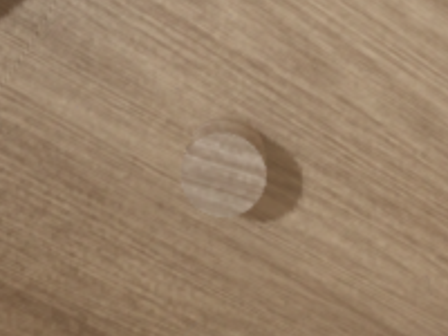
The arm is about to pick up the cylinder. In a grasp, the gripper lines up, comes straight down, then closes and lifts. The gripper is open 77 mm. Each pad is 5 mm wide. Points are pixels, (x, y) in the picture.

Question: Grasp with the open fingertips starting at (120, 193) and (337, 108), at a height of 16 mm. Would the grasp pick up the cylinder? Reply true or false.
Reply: true
